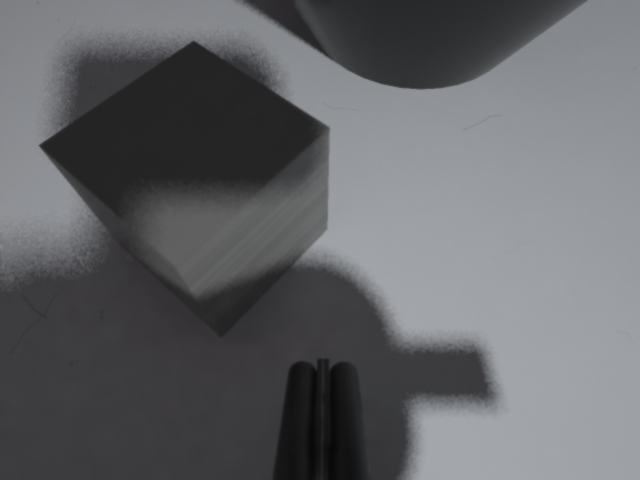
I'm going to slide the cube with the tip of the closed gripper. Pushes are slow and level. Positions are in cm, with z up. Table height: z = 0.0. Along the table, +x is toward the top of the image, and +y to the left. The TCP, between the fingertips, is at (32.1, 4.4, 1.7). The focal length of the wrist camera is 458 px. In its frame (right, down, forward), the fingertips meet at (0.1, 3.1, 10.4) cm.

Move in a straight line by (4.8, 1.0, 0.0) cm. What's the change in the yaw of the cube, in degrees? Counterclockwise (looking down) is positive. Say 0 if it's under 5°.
24

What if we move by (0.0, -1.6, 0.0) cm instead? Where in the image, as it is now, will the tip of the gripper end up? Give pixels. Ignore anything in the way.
(392, 377)

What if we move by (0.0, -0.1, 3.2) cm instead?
(331, 335)
